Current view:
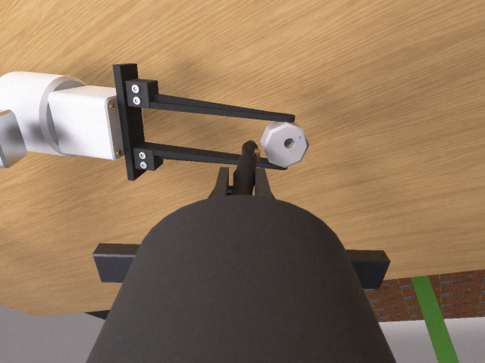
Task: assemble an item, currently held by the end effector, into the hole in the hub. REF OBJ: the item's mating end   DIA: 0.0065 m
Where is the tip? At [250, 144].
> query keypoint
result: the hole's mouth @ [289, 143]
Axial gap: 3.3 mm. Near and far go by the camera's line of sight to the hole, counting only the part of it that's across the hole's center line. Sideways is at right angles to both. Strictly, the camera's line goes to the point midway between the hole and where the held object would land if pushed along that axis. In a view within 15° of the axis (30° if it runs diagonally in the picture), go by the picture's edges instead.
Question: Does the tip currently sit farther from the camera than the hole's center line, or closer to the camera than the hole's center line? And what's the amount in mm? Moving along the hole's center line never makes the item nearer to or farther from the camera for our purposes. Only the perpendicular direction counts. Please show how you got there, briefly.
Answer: Tip at [250, 144], hole at [289, 143]
Gap along the axis ≈ 3.3 mm
Pushed straight in, it lands at [250, 142]
Its miss has a component of 17.8 px closer to the camera
Scale that way ≈ 1.4 px/mm
Offset = 17.8 / 1.4 = 12.7 mm
Final answer: 12.7 mm closer
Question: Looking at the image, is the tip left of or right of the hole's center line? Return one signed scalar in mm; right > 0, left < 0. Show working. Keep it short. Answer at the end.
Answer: Tip at [250, 144], hole at [289, 143]
Gap along the axis ≈ 3.3 mm
Pushed straight in, it lands at [250, 142]
Its miss has a component of 35.0 px left
Scale that way ≈ 1.51 px/mm
Offset = 35.0 / 1.51 = 23.2 mm
Final answer: -23.2
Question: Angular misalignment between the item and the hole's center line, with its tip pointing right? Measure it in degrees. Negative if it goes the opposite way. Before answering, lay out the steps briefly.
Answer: Tip at [250, 144]
50 mm back along its center line: [243, 185]
If it were straight, that would be at [259, 175]
The difference has a component of 18.9 px left
At about 1.98 px/mm, that's 18.9 / 1.98 = 9.5 mm
Its tail end leans asin(9.5 / 50) = 11° that way, so its tip points right
Final answer: +11
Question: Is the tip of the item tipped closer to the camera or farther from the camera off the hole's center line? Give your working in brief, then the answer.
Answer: Tip at [250, 144]
50 mm back along its center line: [243, 185]
If it were straight, that would be at [259, 175]
The difference has a component of 3.2 px farther from the camera
At about 1.81 px/mm, that's 3.2 / 1.81 = 1.8 mm
Its tail end leans asin(1.8 / 50) = 2° that way, so its tip points closer to the camera
Final answer: closer
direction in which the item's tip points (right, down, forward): [0.11, -0.53, 0.84]
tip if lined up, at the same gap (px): [290, 145]
